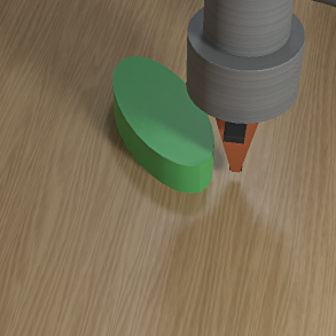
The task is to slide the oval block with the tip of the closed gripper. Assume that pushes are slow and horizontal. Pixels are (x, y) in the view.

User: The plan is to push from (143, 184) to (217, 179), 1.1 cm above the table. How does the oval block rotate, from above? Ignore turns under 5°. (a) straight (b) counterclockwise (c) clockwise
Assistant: b

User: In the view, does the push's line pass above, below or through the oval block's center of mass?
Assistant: Below it

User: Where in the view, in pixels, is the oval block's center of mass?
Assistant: (162, 122)

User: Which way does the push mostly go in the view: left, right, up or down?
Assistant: right
